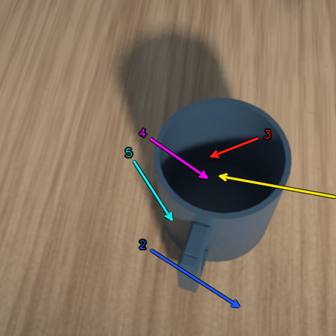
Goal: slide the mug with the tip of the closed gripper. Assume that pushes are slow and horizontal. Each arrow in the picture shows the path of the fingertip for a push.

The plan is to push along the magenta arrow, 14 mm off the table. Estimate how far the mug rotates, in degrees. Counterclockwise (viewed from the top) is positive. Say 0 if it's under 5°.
-19
